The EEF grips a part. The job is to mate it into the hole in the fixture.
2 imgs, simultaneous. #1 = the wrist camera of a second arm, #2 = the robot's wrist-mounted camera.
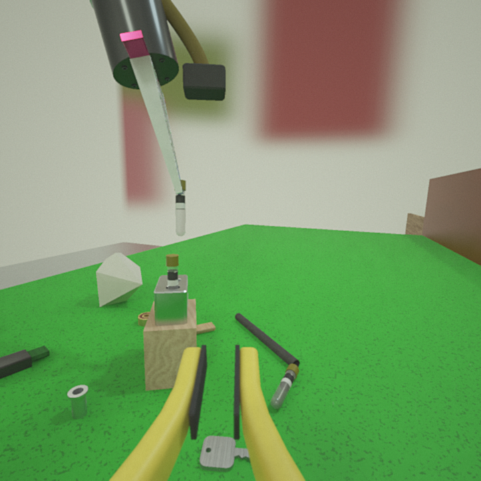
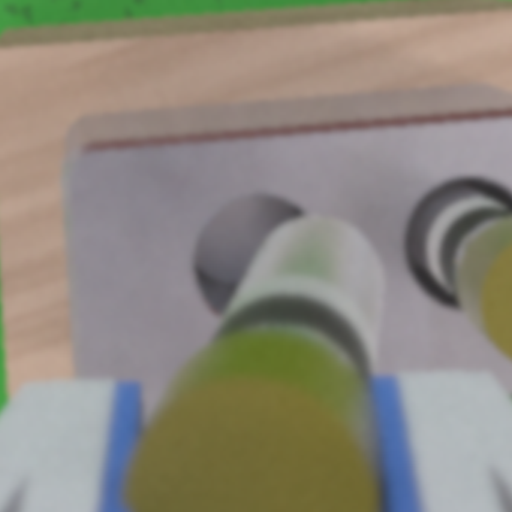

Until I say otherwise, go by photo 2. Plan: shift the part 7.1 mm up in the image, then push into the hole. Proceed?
No. That move goes the wrong way. Tilt the part's tail end 10.8° right, pivoting on its tip. Shift the part 7.1 mm down in the image. Then guide it straight in.
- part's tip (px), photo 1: (180, 236)
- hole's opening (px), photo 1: (174, 280)
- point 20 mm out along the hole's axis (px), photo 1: (174, 261)
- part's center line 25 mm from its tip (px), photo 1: (180, 211)
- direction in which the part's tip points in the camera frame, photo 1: [0.01, 1.00, -0.02]
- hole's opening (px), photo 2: (259, 261)
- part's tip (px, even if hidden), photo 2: (320, 270)
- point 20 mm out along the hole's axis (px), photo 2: (280, 299)
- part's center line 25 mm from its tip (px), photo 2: (297, 346)
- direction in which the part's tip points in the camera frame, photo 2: [0.09, 0.00, 1.00]
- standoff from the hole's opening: 46.5 mm
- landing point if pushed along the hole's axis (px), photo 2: (261, 190)
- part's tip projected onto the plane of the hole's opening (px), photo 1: (181, 280)

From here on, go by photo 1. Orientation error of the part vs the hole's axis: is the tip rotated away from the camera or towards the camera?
towards

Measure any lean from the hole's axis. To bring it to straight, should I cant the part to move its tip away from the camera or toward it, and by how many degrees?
Tip away from the camera, 10.8°
